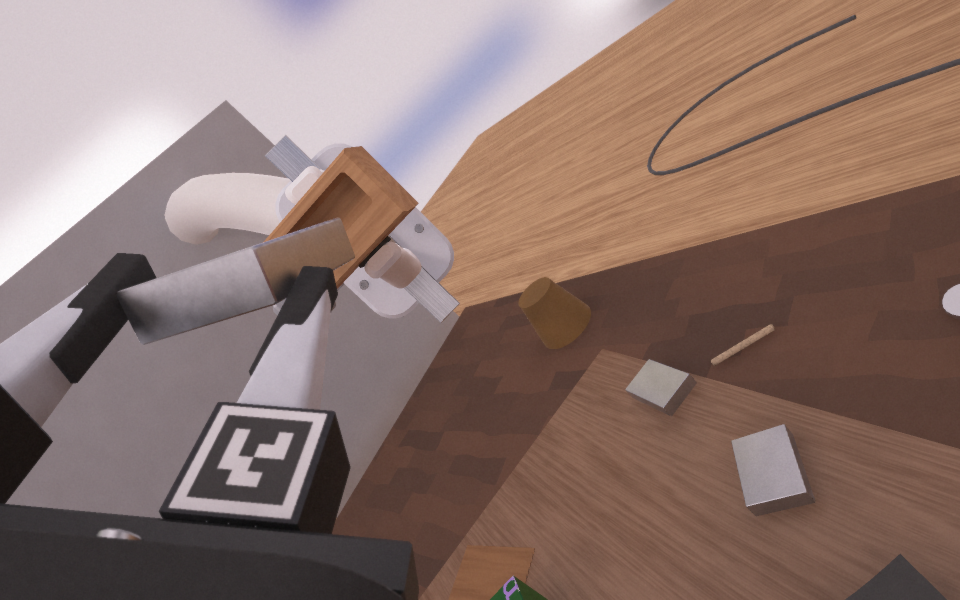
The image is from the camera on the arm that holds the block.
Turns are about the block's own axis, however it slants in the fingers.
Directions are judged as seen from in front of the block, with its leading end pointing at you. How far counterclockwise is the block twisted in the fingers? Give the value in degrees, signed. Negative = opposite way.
-21
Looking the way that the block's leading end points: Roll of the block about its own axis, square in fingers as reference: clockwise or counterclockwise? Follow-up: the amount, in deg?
21° counterclockwise
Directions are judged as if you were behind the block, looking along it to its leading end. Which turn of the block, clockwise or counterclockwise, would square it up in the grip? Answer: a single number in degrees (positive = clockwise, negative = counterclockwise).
21
